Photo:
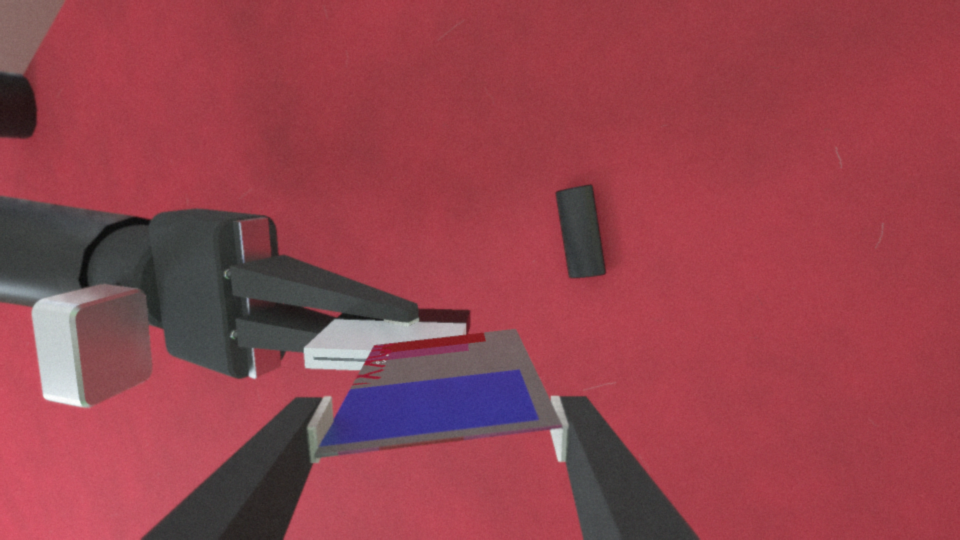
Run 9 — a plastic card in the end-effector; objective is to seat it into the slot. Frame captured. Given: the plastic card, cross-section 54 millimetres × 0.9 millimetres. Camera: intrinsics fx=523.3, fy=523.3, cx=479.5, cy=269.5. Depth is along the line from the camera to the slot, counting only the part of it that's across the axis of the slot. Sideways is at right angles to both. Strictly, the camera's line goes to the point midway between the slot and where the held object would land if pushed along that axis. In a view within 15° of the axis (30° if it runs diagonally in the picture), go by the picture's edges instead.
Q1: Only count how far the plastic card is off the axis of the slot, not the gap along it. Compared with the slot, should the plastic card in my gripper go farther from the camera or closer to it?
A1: It should go farther from the camera.

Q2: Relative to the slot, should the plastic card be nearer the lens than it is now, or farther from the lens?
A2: Farther

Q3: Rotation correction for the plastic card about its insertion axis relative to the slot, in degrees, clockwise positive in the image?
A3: +6

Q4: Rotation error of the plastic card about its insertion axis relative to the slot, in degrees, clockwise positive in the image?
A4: -6

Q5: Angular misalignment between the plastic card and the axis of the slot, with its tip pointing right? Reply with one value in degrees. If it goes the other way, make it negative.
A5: -4

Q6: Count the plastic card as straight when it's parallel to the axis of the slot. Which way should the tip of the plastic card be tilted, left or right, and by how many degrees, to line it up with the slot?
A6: Right, 4 degrees

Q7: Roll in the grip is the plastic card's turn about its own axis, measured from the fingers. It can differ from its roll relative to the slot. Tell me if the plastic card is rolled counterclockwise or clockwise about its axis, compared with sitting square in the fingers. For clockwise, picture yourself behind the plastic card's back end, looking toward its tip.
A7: Counterclockwise

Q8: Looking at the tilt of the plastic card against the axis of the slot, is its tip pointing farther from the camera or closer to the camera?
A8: Farther

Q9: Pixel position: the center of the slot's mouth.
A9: (379, 360)

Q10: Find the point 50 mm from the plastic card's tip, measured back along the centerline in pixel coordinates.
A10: (442, 383)

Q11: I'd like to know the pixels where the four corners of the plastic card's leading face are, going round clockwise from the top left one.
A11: (377, 344), (512, 328), (512, 331), (378, 346)

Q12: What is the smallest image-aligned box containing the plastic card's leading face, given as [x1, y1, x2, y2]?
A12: [377, 328, 512, 346]

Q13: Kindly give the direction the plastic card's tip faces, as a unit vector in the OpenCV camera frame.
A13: [-0.05, -0.13, 0.99]

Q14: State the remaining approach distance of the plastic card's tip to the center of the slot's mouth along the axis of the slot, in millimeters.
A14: 5.8 mm

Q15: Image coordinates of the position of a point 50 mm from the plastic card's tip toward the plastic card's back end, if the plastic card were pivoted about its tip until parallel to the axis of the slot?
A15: (419, 400)

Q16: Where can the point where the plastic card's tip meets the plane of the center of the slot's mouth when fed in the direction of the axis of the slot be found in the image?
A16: (447, 332)
